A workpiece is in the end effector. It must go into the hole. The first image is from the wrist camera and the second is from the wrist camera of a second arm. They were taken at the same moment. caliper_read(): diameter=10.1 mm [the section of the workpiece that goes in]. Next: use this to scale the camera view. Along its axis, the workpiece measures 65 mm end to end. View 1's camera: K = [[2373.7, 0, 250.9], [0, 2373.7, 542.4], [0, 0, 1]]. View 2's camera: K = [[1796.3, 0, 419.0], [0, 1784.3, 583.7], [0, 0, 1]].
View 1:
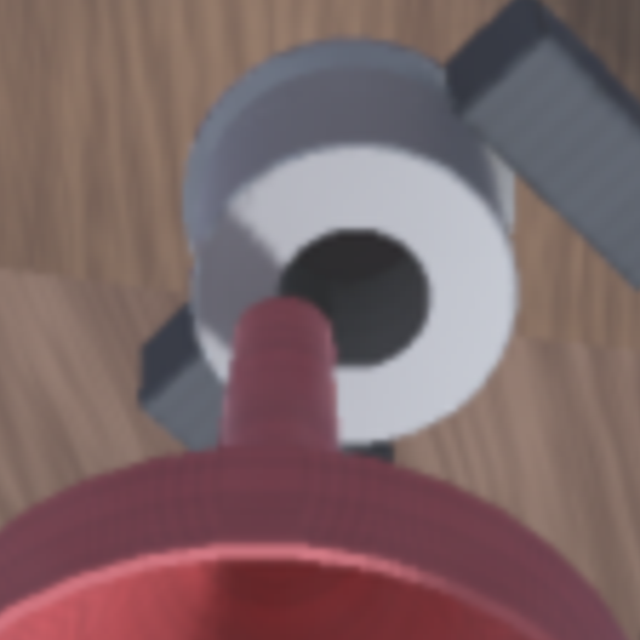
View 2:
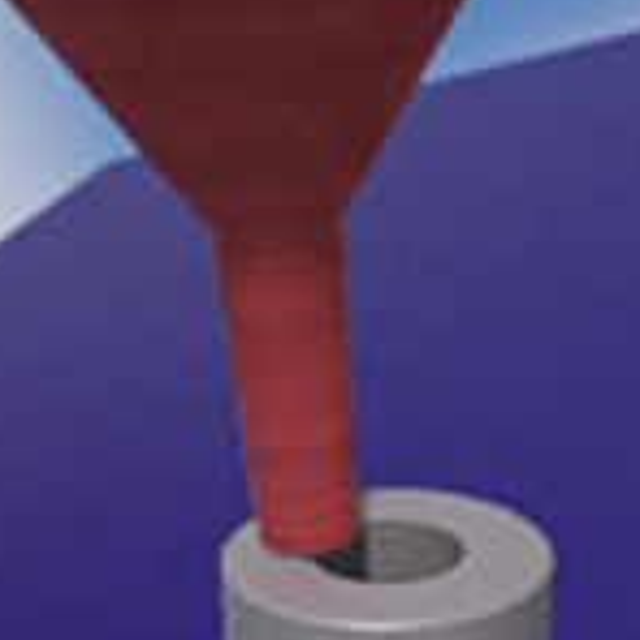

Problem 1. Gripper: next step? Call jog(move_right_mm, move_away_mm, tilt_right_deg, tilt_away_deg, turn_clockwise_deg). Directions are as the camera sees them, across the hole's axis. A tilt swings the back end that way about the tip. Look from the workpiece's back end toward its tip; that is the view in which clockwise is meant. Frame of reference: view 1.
jog(5.9, -3.0, 1, -5, 0)
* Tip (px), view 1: (282, 339)
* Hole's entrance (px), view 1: (354, 299)
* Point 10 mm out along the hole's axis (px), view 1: (357, 352)
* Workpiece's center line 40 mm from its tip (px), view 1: (273, 631)
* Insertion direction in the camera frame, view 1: [0.01, -0.50, 0.87]
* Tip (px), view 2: (308, 531)
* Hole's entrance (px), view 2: (387, 550)
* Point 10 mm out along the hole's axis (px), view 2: (386, 434)
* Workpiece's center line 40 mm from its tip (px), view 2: (254, 25)
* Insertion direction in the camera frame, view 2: [0.00, 0.90, 0.43]
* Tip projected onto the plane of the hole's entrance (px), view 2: (309, 541)
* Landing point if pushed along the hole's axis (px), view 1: (282, 335)
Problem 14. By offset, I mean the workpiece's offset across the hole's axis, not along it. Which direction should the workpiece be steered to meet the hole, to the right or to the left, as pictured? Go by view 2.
It should be steered to the right.
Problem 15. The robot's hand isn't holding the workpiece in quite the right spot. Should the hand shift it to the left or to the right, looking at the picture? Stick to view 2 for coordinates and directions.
It should shift it to the right.
